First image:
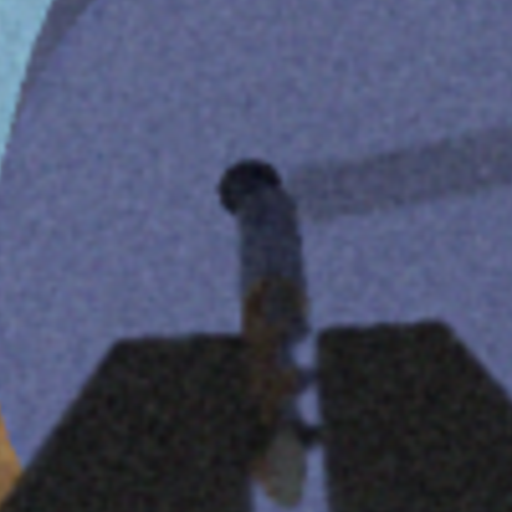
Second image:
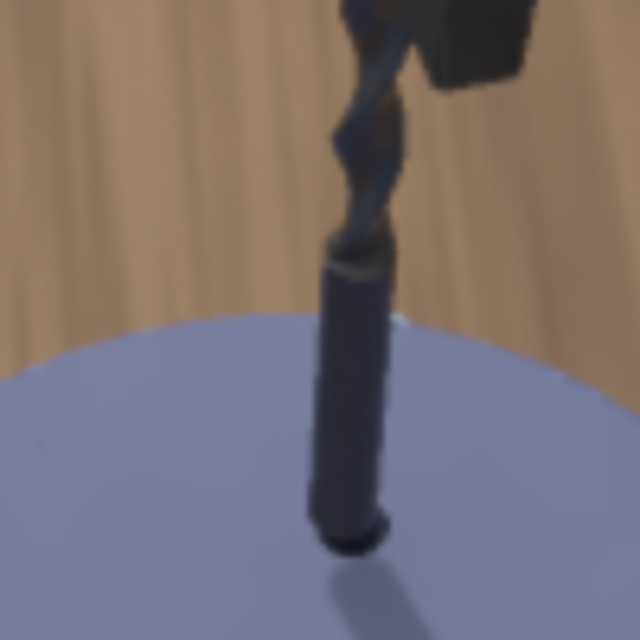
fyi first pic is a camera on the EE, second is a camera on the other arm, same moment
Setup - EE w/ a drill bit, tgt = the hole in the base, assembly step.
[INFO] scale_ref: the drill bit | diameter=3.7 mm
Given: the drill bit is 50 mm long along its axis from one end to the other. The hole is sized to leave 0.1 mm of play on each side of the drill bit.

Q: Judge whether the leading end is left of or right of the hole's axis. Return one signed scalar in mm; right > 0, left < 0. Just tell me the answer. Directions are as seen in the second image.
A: -0.5
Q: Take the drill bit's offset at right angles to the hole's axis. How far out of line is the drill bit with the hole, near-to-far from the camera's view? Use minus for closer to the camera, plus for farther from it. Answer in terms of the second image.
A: -1.1 mm
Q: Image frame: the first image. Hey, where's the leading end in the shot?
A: (267, 214)
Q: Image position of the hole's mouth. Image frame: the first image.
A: (251, 190)
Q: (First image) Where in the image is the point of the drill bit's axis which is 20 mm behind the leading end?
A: (273, 298)
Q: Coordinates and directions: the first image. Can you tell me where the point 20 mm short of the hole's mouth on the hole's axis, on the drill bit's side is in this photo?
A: (254, 298)
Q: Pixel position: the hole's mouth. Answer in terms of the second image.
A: (352, 526)
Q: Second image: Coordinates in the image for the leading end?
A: (342, 514)
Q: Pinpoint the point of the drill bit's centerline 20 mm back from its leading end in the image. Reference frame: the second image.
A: (358, 277)
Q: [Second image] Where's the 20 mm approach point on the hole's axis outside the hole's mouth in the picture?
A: (337, 297)
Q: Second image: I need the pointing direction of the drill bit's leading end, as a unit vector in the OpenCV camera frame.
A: [-0.07, 0.63, 0.77]
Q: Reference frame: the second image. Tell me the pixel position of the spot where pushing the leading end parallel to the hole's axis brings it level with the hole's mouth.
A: (343, 543)
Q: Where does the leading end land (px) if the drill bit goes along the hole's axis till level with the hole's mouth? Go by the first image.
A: (266, 201)
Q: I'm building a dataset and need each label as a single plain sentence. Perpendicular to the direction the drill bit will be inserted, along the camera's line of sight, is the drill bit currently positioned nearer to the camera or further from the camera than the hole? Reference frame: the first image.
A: It is positioned further from the camera.
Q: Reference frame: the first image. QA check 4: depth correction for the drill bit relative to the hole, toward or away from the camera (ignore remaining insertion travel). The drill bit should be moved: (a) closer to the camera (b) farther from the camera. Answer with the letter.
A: a
